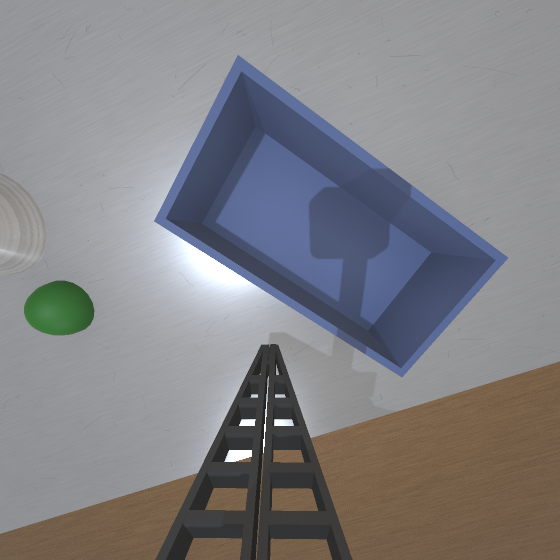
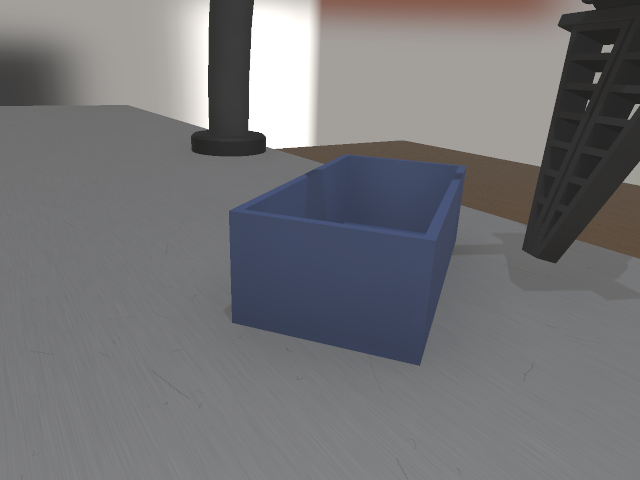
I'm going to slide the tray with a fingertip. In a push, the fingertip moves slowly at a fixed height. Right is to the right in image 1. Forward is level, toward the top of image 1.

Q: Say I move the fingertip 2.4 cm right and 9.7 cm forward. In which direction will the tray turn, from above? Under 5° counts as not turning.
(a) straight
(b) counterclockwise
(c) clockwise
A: c

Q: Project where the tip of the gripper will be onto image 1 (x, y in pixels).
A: (310, 197)

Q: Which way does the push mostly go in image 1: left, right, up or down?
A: up

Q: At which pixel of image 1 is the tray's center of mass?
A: (321, 238)

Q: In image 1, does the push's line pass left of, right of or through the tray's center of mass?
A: Left of it
